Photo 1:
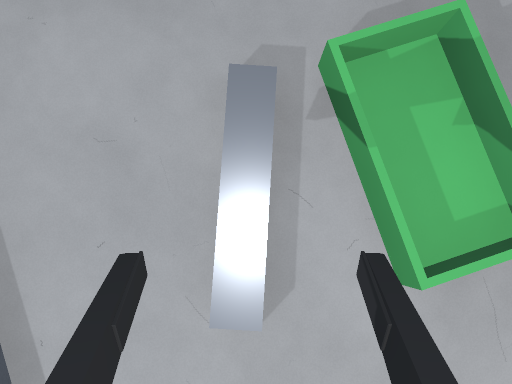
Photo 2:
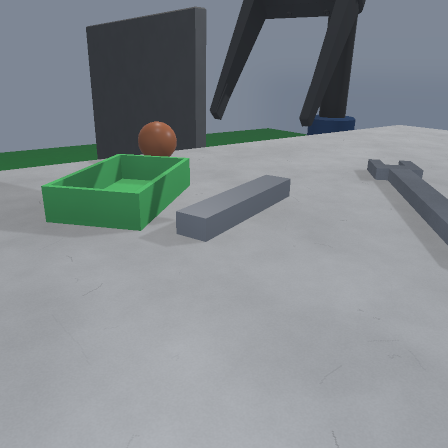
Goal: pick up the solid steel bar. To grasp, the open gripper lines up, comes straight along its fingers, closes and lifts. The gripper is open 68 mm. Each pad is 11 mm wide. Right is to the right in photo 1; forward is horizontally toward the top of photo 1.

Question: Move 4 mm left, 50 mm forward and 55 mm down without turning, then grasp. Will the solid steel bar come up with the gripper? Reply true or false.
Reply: true

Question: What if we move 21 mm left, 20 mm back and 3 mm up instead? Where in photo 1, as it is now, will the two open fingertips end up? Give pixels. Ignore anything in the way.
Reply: (70, 329) and (294, 328)

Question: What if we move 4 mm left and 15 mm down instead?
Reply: (146, 260) and (336, 260)

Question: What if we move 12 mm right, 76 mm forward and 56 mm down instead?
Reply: (207, 100) and (344, 101)

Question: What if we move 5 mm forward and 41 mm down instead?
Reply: (172, 246) and (331, 245)
